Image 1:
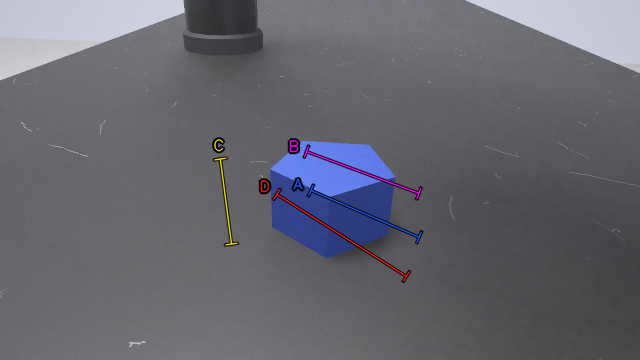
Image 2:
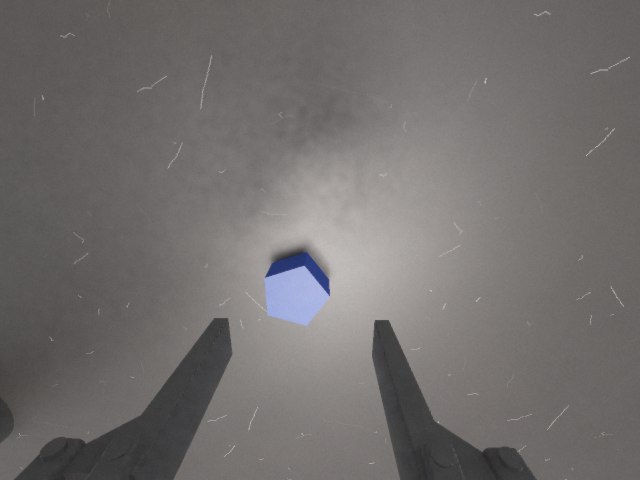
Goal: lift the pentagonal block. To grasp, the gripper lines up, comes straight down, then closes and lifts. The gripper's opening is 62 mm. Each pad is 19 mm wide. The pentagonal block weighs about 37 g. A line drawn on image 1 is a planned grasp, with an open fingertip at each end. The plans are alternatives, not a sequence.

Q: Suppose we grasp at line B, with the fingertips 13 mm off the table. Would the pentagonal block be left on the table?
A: Yes.

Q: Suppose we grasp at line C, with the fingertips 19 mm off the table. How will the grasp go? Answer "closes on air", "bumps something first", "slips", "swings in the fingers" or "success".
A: closes on air
